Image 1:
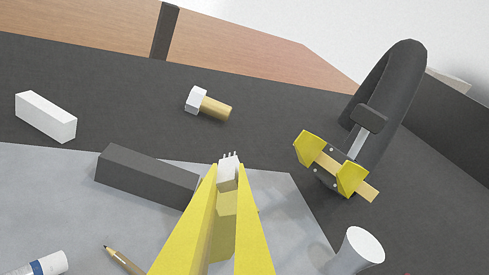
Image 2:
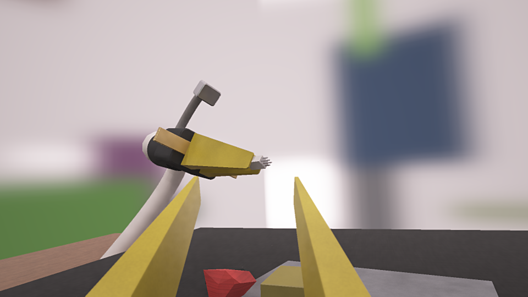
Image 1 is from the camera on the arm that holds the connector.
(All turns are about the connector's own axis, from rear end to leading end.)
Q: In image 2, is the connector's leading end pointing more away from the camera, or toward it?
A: Toward
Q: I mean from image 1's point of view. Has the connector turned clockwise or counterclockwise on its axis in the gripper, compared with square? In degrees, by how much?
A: Counterclockwise, 19 deg
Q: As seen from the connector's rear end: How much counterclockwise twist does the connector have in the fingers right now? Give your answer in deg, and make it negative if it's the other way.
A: 19
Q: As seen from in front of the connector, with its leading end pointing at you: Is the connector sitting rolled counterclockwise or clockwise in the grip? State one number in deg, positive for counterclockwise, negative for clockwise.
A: -19
